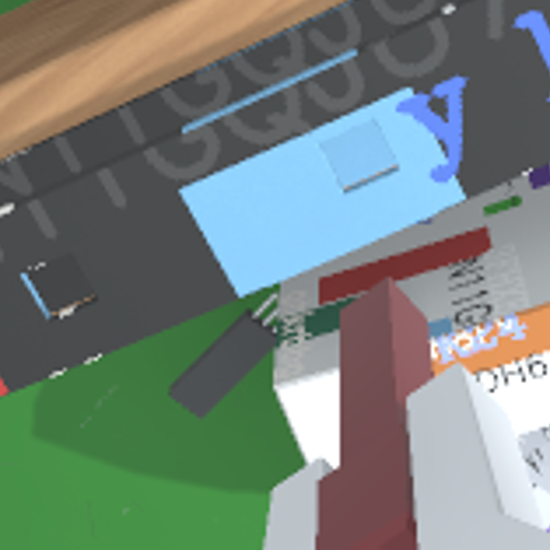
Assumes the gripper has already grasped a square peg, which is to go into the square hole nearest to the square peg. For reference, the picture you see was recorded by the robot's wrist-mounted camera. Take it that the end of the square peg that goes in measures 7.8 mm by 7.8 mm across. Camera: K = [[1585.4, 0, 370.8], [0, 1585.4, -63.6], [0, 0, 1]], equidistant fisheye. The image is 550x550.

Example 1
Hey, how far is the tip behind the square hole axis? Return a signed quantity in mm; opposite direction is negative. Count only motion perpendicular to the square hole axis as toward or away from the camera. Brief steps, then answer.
Tip at (383, 313), square hole at (358, 156)
Gap along the axis ≈ 31.4 mm
Pushed straight in, it lands at (376, 210)
Its miss has a component of 54.2 px away from the viewer
Scale that way ≈ 6.51 px/mm
Offset = 54.2 / 6.51 = 8.3 mm
Final answer: 8.3

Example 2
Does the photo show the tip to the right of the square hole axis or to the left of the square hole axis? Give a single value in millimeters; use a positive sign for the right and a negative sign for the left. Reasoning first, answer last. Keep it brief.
Tip at (383, 313), square hole at (358, 156)
Gap along the axis ≈ 31.4 mm
Pushed straight in, it lands at (376, 210)
Its miss has a component of 15.2 px to the right
Scale that way ≈ 7.11 px/mm
Offset = 15.2 / 7.11 = 2.1 mm
Final answer: 2.1

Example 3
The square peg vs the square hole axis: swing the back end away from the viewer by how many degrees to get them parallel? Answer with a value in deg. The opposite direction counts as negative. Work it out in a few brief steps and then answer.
Tip at (383, 313)
30 mm back along its center line: (390, 439)
If it were straight, that would be at (391, 443)
The difference has a component of 3.7 px toward the viewer
At about 7.8 px/mm, that's 3.7 / 7.8 = 0.5 mm
Its back end leans asin(0.5 / 30) = 1° that way, so its tip points away from the viewer
Final answer: 1

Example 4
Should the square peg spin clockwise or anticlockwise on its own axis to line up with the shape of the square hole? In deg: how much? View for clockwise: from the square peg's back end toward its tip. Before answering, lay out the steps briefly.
Across its tip, its midline runs from (362, 328) to (404, 298)
Matched to the square hole, that would run from (358, 323) to (407, 302)
So it's rolled about 13° anticlockwise
Final answer: clockwise, 13 degrees

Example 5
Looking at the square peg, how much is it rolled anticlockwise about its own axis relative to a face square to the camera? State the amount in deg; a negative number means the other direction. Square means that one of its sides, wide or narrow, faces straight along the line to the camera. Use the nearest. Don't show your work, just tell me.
36
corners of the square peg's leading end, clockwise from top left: (345, 310), (387, 279), (421, 316), (379, 346)
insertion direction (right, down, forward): [-0.02, -0.25, 0.97]
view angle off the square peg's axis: 27 degrees
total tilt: 1 degree
